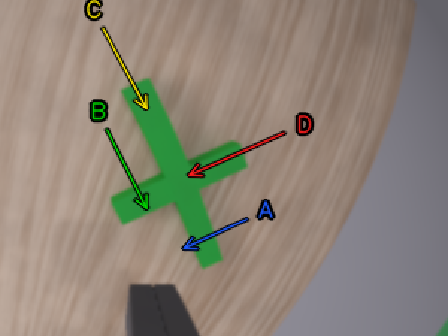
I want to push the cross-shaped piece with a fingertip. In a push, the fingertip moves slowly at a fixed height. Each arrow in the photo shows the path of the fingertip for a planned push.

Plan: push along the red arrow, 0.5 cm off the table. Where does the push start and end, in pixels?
From (284, 133) to (189, 175)

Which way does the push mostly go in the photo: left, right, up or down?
left

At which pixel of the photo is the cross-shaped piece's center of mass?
(180, 180)

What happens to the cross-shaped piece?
It slides along with almost no turn.
